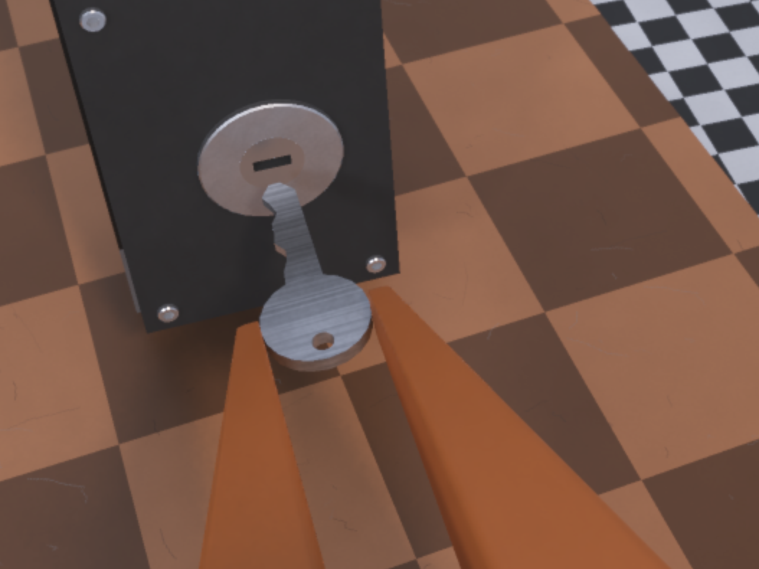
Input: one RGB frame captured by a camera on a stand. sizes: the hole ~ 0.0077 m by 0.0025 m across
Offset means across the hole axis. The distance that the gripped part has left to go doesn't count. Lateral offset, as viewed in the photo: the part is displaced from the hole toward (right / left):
Left
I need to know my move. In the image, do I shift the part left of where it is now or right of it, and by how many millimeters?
Right of it, 1 mm
